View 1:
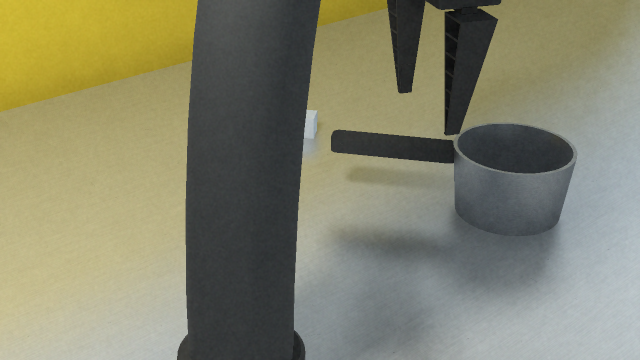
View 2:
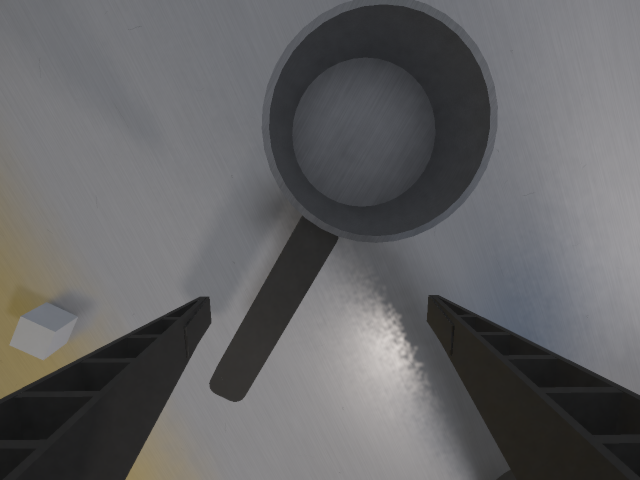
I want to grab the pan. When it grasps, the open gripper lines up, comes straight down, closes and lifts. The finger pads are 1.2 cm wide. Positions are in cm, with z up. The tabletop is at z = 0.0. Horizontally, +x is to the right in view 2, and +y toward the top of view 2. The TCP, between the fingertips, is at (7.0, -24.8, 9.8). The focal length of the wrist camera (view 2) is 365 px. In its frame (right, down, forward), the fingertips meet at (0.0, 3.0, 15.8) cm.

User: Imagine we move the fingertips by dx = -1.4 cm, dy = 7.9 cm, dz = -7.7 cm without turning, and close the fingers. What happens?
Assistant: It's held firmly, and lifts cleanly.

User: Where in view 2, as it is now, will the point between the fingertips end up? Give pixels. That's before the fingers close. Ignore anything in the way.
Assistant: (295, 131)

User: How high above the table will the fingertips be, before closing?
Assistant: 2.2 cm

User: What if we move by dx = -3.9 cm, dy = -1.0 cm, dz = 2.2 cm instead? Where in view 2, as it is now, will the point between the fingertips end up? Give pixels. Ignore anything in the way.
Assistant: (217, 355)

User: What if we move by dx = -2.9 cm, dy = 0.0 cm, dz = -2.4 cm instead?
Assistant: (261, 289)

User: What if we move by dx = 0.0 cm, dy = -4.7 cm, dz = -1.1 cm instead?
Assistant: (319, 387)

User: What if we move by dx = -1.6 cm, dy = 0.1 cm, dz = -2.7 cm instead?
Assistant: (288, 285)
